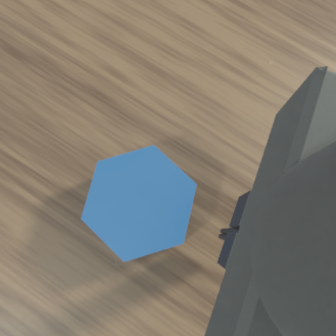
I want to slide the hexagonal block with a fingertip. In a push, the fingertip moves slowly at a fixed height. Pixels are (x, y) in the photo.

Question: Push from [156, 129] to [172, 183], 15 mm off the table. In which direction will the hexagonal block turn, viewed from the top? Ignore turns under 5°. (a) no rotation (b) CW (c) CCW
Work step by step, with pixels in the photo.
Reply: In the photo, it goes mostly down.
The center of mass is at [142, 203].
The push's line passes right of the center of mass.
Pushing down, right of the center of mass, turns it clockwise.
Answer: b
